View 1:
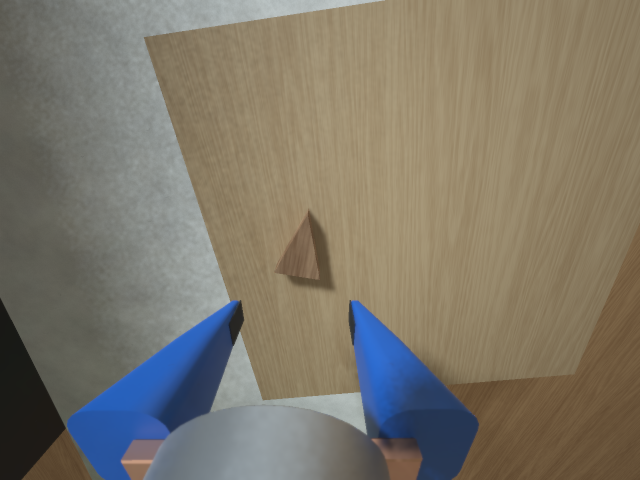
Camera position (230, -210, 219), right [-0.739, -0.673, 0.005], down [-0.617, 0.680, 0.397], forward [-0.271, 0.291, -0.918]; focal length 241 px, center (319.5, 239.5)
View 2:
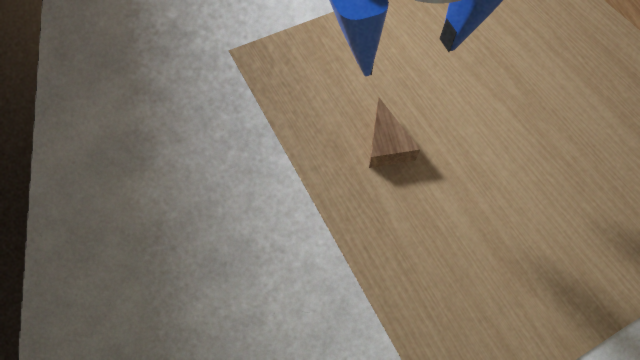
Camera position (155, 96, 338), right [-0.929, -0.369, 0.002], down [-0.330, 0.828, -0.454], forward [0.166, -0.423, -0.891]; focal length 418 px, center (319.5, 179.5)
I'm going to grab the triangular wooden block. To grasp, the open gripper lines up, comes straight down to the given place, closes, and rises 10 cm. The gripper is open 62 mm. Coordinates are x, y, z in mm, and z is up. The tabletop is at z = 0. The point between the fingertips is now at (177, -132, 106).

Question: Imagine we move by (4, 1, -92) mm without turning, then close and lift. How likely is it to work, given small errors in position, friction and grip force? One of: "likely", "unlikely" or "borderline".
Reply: likely
